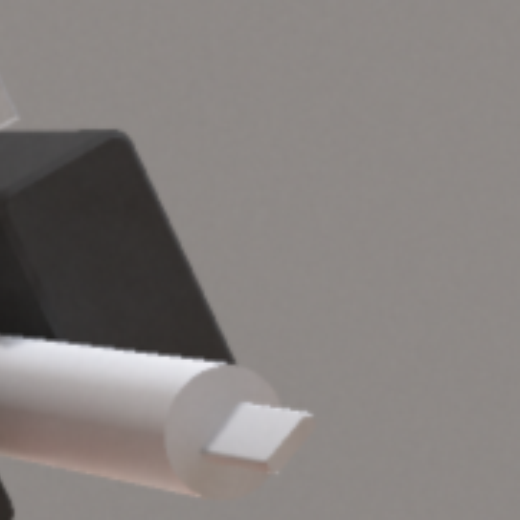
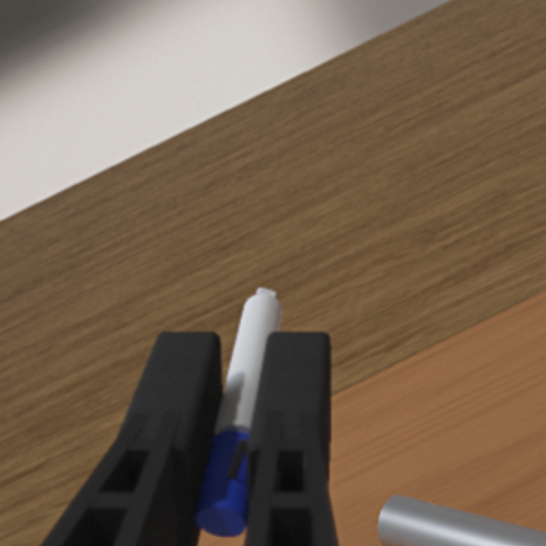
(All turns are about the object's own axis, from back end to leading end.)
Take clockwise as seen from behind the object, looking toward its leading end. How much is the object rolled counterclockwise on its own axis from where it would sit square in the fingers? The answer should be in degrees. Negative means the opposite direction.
-18
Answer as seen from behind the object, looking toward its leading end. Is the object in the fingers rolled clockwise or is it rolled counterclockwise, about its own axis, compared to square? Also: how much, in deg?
18 degrees clockwise
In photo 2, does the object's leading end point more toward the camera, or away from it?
Away
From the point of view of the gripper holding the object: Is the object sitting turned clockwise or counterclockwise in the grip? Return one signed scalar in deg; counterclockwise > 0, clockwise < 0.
-18
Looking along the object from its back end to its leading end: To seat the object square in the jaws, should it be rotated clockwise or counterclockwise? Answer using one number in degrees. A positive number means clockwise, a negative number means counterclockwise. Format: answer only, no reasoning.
-18
